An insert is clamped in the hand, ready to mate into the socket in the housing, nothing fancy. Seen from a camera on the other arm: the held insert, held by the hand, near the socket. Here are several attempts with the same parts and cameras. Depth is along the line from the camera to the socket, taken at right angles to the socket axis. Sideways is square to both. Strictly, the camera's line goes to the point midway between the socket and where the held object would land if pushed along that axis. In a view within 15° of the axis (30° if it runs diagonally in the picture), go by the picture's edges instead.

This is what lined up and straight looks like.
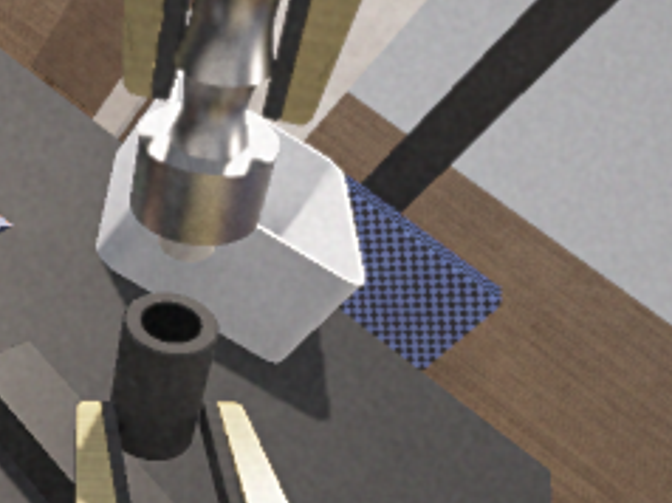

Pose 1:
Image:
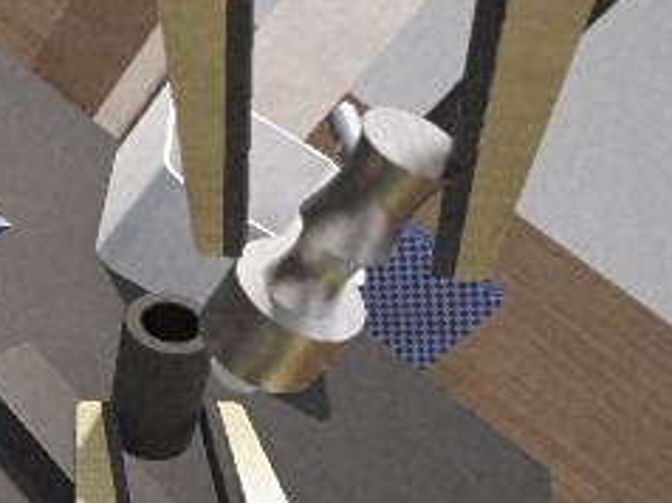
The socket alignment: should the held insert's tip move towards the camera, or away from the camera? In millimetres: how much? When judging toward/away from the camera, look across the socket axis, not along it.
away, 8 mm
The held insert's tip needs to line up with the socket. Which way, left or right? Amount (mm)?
left, 10 mm
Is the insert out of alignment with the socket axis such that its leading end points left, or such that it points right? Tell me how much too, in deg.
left, 16 degrees
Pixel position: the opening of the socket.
(171, 321)
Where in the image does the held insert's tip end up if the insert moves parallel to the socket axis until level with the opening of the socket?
(233, 376)

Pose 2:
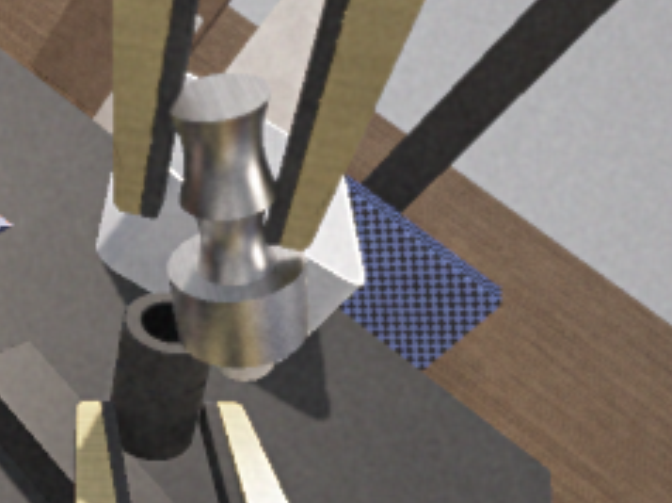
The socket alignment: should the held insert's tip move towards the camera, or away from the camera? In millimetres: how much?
away, 6 mm
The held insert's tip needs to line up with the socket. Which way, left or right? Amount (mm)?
left, 11 mm
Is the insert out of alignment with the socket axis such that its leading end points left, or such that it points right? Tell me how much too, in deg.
right, 15 degrees
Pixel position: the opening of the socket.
(171, 321)
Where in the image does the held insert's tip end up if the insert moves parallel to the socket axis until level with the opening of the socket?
(244, 369)

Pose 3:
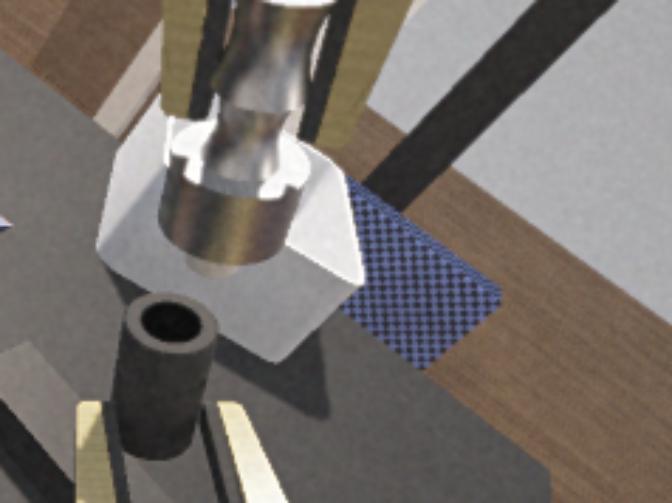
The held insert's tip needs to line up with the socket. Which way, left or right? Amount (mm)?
left, 4 mm
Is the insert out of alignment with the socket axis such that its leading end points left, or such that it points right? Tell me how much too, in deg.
left, 2 degrees
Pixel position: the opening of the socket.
(171, 321)
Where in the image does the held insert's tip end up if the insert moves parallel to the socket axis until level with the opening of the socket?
(197, 323)

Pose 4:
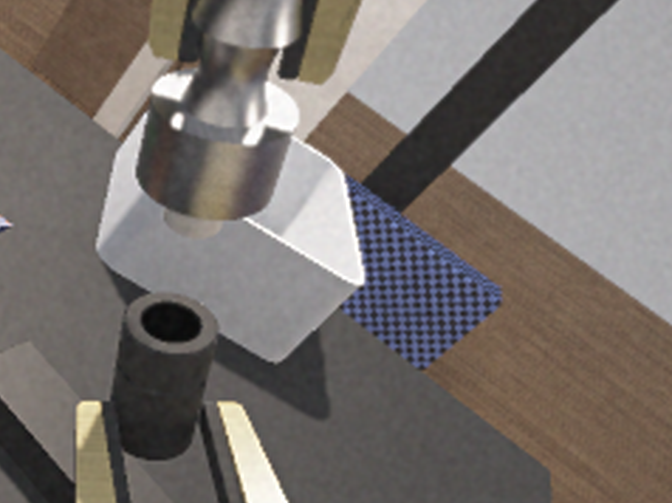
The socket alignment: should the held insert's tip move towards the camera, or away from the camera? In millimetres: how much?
away, 4 mm
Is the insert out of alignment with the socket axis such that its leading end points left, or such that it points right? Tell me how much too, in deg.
left, 3 degrees
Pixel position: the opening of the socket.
(171, 321)
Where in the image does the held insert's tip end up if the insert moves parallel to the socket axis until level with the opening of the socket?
(168, 339)

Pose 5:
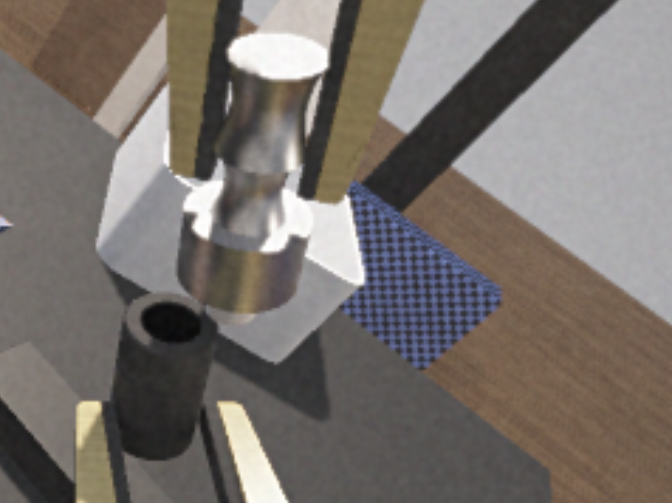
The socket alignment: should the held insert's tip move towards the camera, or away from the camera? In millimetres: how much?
towards, 5 mm
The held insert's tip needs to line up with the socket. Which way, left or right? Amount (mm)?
left, 8 mm
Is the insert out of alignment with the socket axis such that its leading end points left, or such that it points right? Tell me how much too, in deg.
right, 3 degrees
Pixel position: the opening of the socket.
(171, 321)
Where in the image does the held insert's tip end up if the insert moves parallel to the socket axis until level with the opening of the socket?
(229, 311)

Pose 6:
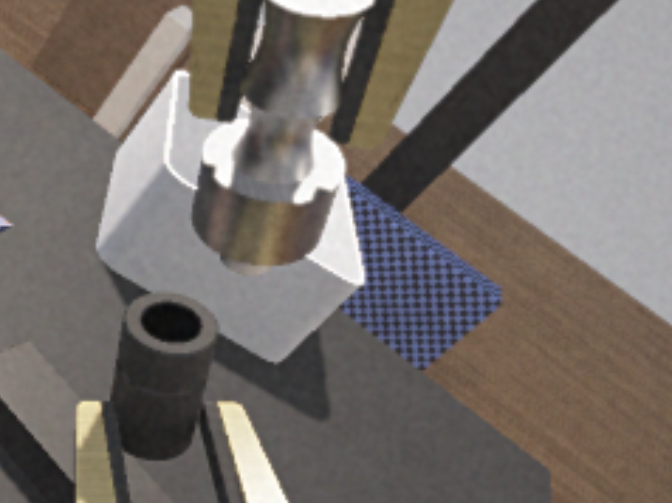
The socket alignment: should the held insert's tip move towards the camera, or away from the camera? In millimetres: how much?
towards, 3 mm
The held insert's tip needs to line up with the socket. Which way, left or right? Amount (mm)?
left, 8 mm
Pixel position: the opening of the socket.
(171, 321)
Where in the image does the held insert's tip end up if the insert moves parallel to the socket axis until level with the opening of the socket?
(229, 320)

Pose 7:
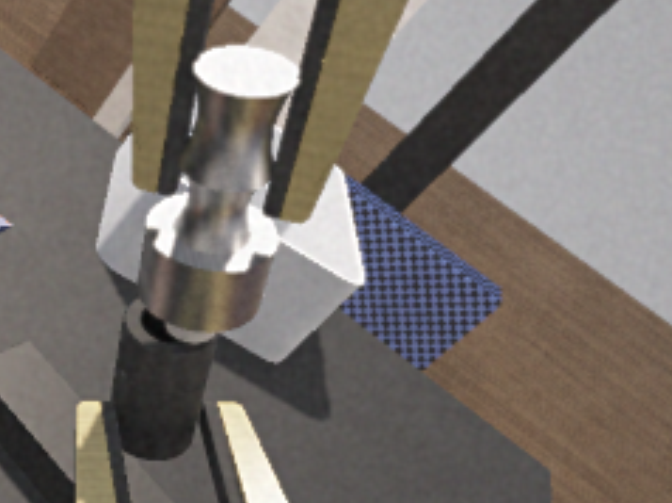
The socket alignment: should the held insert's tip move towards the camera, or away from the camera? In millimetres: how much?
away, 1 mm
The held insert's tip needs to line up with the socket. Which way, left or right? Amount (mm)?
left, 3 mm
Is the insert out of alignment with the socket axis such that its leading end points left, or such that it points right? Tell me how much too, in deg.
0 degrees
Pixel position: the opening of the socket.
(171, 321)
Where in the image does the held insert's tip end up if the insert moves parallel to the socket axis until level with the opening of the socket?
(189, 331)
